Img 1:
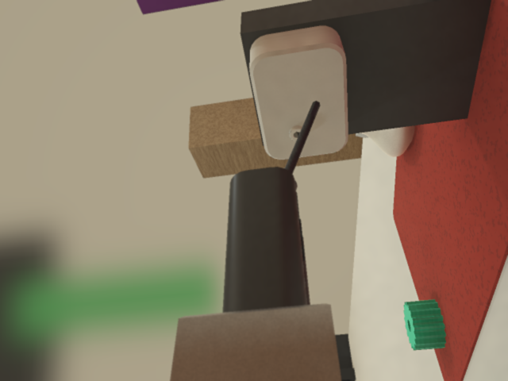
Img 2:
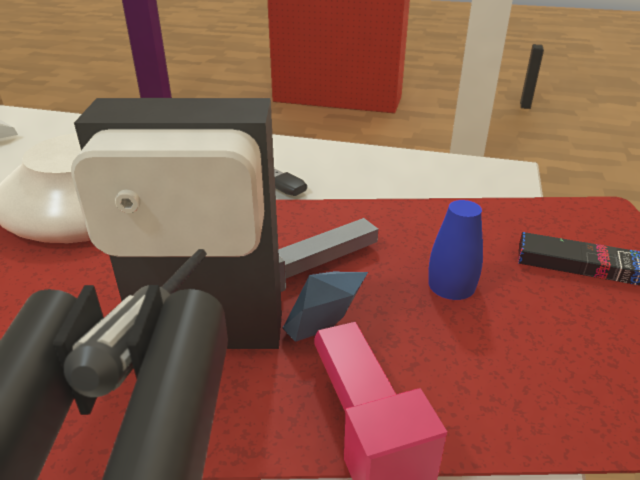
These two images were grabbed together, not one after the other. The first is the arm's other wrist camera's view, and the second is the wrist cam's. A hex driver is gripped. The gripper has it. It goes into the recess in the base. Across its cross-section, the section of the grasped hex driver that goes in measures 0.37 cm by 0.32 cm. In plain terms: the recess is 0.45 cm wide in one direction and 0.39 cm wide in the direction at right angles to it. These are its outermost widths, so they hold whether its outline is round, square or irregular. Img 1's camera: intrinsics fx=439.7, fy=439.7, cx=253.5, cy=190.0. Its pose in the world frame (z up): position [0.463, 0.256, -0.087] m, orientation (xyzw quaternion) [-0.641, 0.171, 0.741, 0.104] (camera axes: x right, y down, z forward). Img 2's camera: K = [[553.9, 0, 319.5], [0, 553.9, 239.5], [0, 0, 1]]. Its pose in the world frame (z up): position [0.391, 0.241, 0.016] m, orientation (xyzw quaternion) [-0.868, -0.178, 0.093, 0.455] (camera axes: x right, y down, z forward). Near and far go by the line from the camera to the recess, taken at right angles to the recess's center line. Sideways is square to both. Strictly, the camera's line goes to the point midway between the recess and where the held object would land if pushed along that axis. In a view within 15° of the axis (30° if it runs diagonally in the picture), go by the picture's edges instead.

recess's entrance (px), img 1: (297, 135)
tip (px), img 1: (316, 103)
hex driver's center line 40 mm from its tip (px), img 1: (291, 165)
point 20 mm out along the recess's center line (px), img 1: (300, 159)
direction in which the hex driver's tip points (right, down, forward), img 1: [0.34, -0.73, 0.60]
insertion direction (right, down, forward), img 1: [0.00, -0.70, 0.72]
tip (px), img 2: (201, 253)
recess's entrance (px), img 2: (126, 203)
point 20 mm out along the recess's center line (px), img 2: (109, 234)
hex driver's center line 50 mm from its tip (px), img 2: (153, 305)
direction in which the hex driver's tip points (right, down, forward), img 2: [0.04, -0.24, 0.97]
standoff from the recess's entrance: 16 mm
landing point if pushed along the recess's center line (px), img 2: (209, 227)
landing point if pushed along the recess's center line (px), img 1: (313, 84)

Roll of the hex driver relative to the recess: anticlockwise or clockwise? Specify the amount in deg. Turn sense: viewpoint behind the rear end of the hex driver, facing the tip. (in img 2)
Hard to tell from this view: somewhere between 6 degrees clockwise and 22 degrees anticlockwise. I'd look again from closer, or from another side.

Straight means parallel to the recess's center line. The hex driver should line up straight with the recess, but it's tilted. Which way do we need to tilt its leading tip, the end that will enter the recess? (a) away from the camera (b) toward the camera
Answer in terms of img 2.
b

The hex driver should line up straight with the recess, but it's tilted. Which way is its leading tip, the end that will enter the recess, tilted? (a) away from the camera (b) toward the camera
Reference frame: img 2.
a

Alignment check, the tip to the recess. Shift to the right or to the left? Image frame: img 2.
left

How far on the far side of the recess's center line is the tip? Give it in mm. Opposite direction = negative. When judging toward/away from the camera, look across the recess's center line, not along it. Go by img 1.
-28

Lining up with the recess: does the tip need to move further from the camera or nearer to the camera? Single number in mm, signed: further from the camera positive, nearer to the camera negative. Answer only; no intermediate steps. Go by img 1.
28
